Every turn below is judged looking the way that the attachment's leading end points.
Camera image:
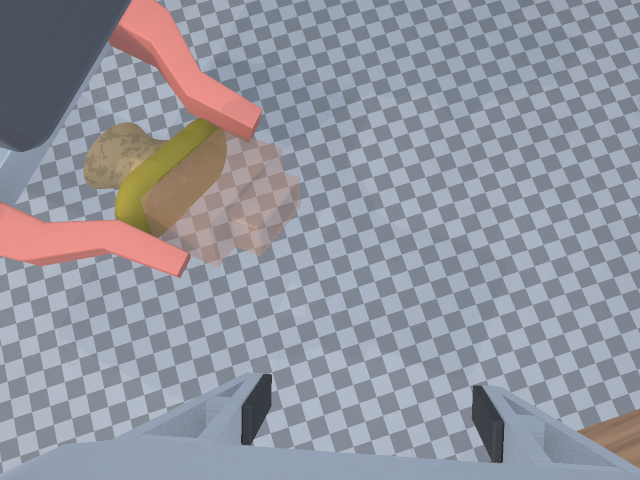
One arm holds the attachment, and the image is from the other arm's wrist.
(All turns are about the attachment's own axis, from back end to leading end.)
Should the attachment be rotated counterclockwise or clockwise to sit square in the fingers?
Clockwise
